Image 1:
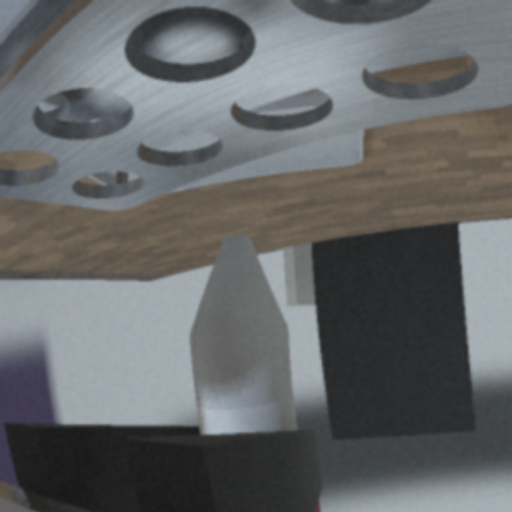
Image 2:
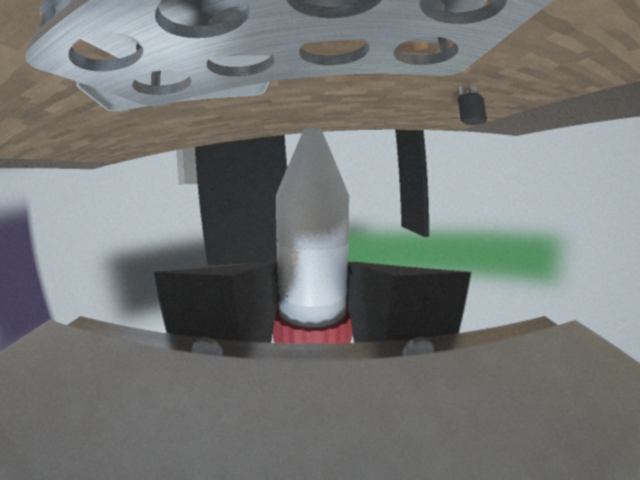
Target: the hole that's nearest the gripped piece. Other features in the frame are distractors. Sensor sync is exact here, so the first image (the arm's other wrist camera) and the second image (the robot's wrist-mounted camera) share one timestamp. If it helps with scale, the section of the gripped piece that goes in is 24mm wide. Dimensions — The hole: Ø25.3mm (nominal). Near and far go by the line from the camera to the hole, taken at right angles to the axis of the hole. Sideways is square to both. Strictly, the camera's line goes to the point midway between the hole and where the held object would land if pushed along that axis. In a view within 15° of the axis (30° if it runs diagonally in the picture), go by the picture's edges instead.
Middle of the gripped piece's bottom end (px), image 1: [237, 236]
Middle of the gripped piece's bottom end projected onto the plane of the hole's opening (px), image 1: [240, 116]
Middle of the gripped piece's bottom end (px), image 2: [312, 129]
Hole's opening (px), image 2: [334, 51]

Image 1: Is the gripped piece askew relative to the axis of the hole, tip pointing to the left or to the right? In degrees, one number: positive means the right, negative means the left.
3

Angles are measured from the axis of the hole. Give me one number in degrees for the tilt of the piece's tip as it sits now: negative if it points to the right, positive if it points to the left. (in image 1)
-3°

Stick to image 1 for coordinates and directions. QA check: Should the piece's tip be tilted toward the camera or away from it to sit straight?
The tip should be tilted 4° away from the camera.
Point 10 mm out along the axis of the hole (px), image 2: [337, 75]
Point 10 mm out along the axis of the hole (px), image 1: [280, 146]
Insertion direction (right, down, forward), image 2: [-0.08, -0.98, -0.16]
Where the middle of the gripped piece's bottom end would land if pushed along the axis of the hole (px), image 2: [305, 48]
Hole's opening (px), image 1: [281, 109]
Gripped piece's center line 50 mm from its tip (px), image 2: [312, 277]
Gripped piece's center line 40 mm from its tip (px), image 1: [246, 410]
